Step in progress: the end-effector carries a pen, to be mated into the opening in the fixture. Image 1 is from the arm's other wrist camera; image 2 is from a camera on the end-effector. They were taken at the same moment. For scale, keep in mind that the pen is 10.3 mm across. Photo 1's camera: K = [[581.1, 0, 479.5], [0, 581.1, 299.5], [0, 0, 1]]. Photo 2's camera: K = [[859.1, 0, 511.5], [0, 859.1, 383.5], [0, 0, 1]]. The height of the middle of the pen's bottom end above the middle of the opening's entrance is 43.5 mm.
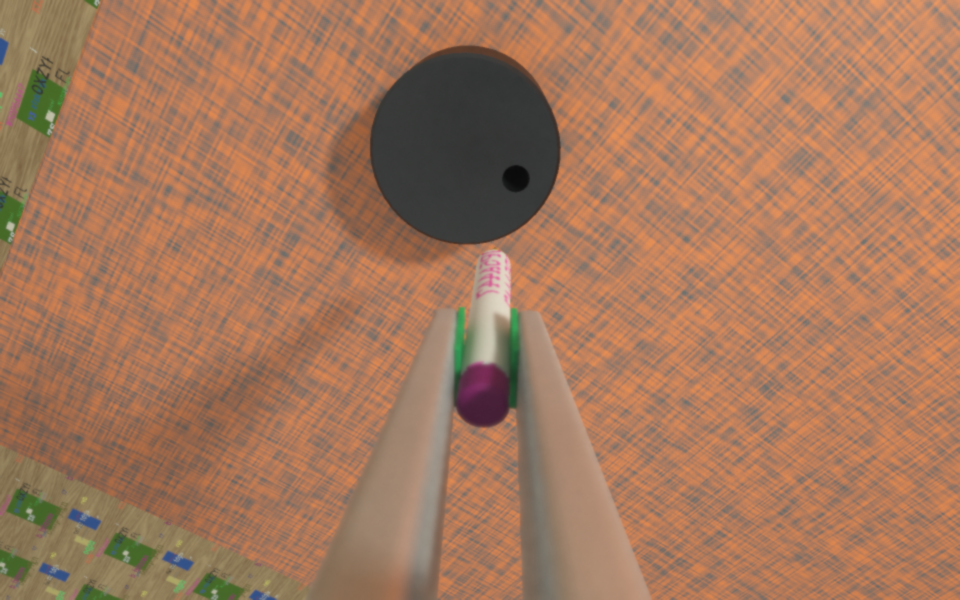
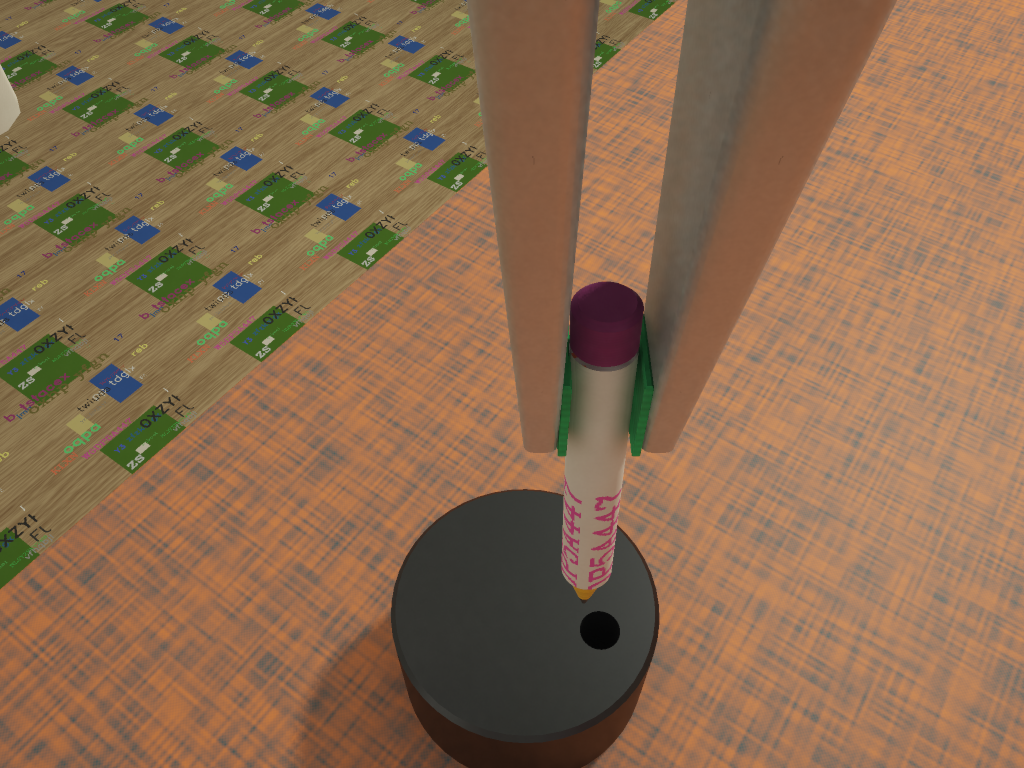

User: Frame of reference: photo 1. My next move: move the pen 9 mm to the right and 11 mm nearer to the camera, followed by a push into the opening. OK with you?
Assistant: No. Swing the pen's tail end 3 deg further from the camera, pivoting on its leading end. Then make that move, and slide it straight in.
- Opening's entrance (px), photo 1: (515, 178)
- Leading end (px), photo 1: (494, 248)
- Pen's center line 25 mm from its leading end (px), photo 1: (492, 277)
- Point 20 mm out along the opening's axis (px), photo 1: (517, 194)
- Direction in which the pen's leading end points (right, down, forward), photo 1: [0.05, -0.42, 0.91]
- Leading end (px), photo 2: (583, 601)
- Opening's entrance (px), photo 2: (599, 630)
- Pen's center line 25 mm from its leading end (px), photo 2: (588, 541)
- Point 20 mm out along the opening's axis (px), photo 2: (606, 597)
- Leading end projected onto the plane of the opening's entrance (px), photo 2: (572, 673)
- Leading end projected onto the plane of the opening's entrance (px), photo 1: (495, 207)
